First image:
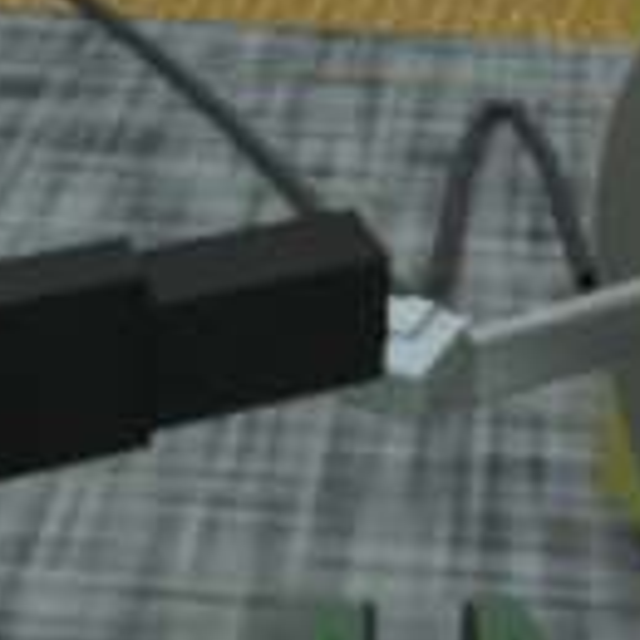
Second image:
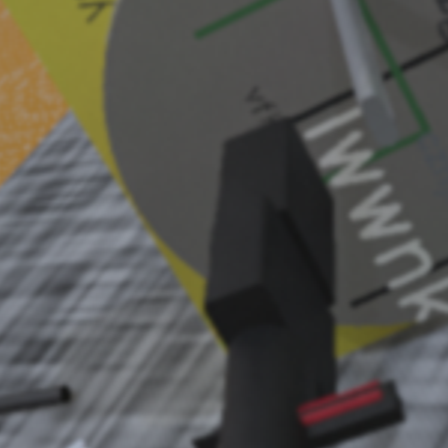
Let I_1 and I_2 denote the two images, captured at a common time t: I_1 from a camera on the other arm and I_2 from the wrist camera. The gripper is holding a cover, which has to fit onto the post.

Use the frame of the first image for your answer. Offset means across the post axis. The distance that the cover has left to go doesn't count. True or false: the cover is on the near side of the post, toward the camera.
False

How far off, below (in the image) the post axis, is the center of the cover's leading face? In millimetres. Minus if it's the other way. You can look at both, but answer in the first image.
-8.6

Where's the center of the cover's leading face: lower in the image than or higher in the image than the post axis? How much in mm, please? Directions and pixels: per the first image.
Higher, 8.6 mm

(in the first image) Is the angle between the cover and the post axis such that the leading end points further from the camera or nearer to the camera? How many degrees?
Nearer, 4.0°

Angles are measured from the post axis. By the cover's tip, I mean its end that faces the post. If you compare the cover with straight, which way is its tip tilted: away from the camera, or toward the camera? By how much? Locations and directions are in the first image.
Toward the camera, 4.0 degrees

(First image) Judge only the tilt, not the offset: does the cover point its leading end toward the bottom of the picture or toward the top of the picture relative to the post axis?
Down

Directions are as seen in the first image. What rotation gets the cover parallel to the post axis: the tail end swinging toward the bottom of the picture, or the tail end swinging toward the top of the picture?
Down

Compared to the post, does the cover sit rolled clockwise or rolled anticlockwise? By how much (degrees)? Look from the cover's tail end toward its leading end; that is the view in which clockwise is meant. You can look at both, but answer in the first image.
Clockwise, 1.5°

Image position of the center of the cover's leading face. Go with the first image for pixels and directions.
(370, 292)

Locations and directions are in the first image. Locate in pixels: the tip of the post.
(467, 370)

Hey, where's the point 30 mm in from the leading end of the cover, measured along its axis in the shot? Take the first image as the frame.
(32, 365)

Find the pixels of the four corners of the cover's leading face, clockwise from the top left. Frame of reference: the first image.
(353, 203), (393, 254), (387, 381), (348, 327)

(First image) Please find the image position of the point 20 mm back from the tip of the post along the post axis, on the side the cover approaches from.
(249, 438)

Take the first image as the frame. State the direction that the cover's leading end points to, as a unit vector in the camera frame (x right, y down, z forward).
[0.91, -0.15, 0.38]

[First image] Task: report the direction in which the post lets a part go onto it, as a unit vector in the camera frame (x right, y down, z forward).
[0.87, -0.19, 0.45]

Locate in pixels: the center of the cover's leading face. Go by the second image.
(279, 171)

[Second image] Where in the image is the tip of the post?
(379, 121)

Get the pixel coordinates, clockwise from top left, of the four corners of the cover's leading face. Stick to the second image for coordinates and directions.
(221, 140), (289, 112), (336, 202), (269, 227)

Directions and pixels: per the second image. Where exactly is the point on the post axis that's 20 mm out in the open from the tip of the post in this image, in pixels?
(403, 203)

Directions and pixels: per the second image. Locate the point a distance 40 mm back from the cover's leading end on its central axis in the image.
(270, 382)

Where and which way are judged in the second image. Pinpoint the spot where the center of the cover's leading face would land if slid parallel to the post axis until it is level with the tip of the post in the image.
(278, 163)

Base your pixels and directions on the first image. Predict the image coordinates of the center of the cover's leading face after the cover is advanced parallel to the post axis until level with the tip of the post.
(391, 286)
